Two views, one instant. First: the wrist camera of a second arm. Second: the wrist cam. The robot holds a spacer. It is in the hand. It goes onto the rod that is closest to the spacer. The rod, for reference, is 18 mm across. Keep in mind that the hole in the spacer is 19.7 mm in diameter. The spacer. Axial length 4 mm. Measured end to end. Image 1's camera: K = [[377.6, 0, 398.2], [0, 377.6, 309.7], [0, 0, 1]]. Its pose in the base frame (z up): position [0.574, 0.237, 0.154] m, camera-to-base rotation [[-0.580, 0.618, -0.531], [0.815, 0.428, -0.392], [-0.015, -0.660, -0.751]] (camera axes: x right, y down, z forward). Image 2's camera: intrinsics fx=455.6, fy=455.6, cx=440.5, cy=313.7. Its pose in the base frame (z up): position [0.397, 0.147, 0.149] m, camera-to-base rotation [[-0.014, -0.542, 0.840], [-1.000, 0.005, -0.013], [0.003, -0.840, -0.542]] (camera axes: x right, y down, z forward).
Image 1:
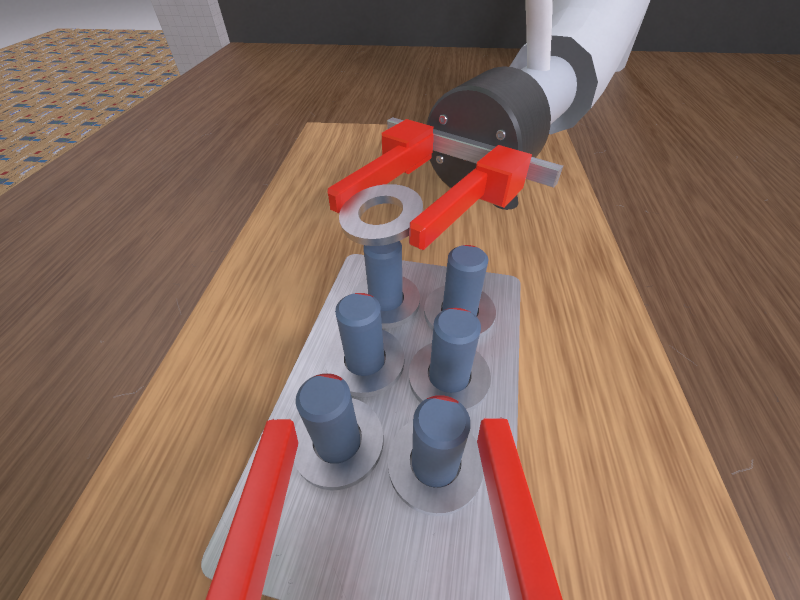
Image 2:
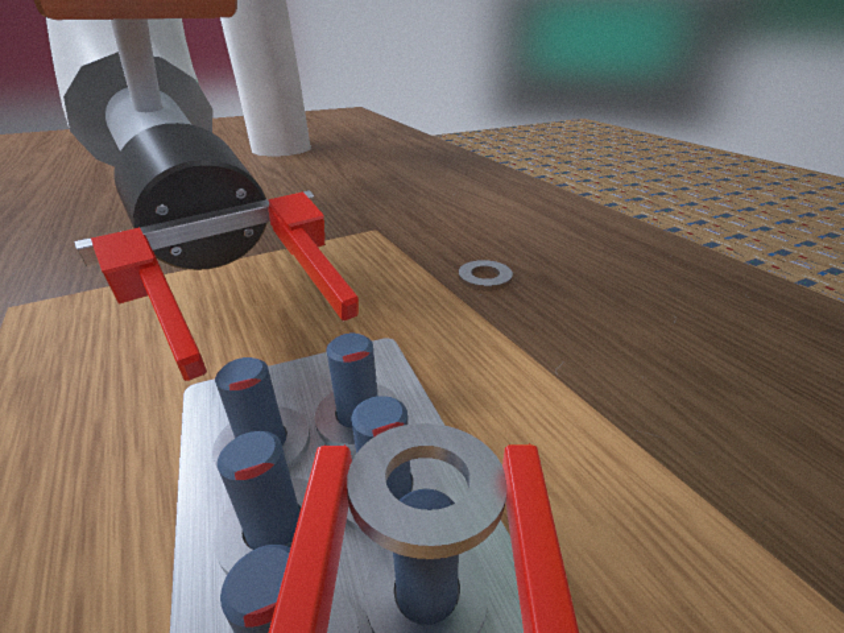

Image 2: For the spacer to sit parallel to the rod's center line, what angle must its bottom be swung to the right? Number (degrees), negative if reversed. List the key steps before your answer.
Bottom at [426, 488]
10 mm back along its center line: [429, 455]
If it were straight, that would be at [426, 459]
The difference has a component of 3.3 px to the right
At about 4.47 px/mm, that's 3.3 / 4.47 = 0.7 mm
Its upper end leans asin(0.7 / 10) = 4° that way, so its bottom points to the left
=> 4

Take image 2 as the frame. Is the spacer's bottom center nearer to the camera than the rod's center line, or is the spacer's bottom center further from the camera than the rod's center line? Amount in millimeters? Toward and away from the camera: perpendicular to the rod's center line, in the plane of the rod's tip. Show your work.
Image 2: bottom at [426, 488], rod at [425, 515]
Image 1: bottom at [382, 217], rod at [382, 243]
Let g be the gap along the axis, d the offset away from image 2's camera, and s the offset to the right in image 2
s ≈ 0.6 mm
In image 2 it looks 5.8 mm out along the axis: 0.55 g + 0.84 d = 5.8
In image 1 it looks 11.4 mm out along the axis: 0.78 g - 0.5 d + 0.38 s = 11.4
Solving: g = 13.2 mm, d = -1.7 mm
=> 1.7 mm nearer

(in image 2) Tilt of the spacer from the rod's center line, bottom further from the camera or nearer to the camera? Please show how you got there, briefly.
If it were straight, the spacer would be seen about 36° from end-on
It's seen about 43° from end-on
Its upper end leans 43 - 36 = 7° further from the camera, so its bottom points nearer to the camera
=> nearer
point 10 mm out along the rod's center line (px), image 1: [381, 225]
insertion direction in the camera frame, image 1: [0.02, 0.66, 0.75]
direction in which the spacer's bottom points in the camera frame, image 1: [0.14, 0.61, 0.78]
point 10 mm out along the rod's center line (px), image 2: [424, 490]
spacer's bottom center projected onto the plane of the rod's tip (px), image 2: [427, 521]
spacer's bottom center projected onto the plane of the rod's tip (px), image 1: [383, 241]

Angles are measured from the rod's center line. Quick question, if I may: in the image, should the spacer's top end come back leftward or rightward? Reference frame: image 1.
It should come back 8° rightward.

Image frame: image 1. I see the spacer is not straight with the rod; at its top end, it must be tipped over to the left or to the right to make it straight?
It must be tipped to the right.
